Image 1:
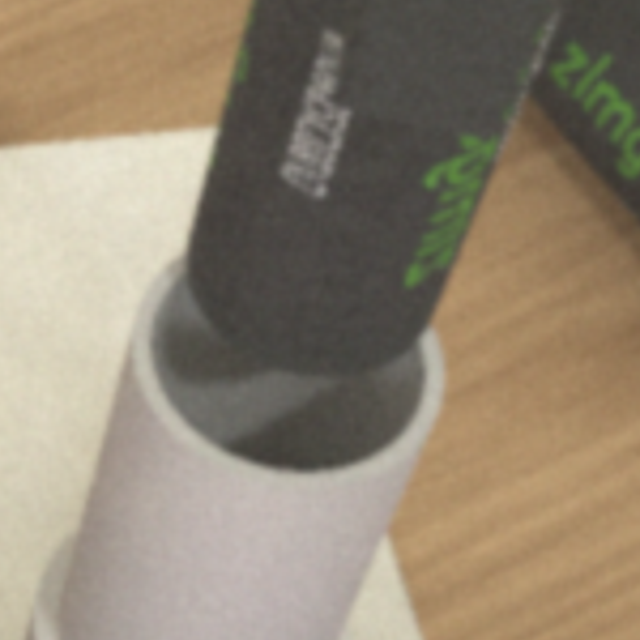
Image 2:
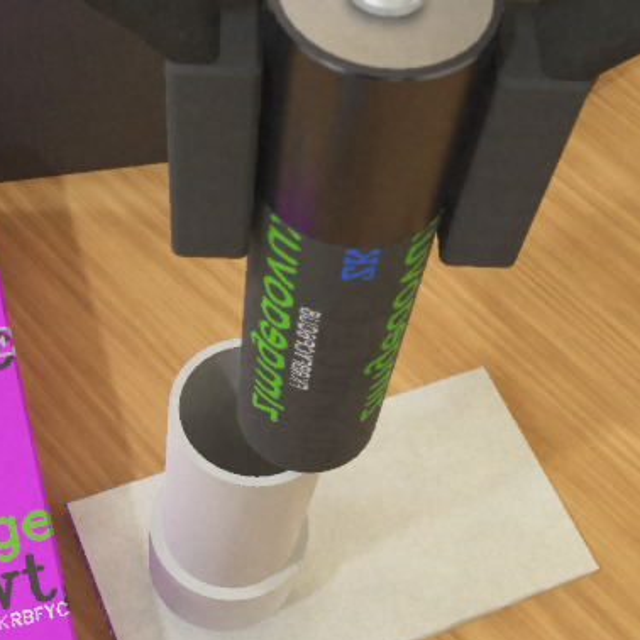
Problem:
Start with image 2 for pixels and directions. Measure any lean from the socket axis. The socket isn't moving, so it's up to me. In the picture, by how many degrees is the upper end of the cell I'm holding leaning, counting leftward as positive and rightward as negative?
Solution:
3.0°
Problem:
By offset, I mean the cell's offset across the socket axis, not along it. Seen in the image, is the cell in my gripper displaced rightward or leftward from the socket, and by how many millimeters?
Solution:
Rightward, 6.8 mm
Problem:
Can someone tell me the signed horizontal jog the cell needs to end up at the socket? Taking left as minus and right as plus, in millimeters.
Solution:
-6.8 mm
